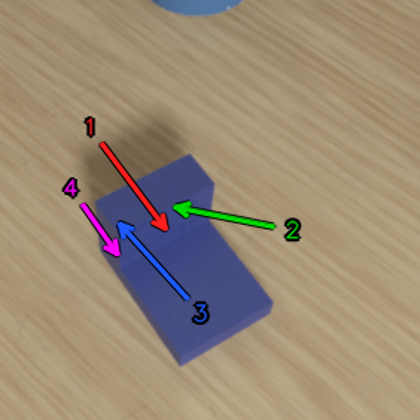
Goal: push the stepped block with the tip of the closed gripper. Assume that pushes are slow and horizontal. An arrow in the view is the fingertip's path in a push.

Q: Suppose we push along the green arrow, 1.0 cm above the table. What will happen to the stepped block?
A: It slides, and turns counterclockwise by about 35° (seen from above).
